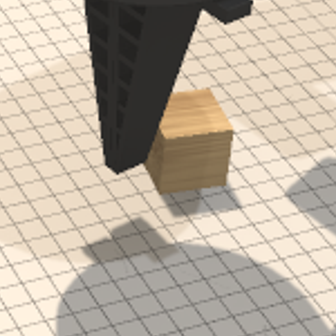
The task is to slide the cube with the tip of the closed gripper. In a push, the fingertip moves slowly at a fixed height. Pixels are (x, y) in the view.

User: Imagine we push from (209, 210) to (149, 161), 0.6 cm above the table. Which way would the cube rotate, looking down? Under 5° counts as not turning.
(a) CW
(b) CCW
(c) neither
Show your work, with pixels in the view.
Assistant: In the view, it goes mostly left.
The center of mass is at (184, 141). Projected to the push's height, it's at (182, 156).
The push's line passes below the center of mass.
Pushing left, below the center of mass, turns it clockwise.
Answer: a
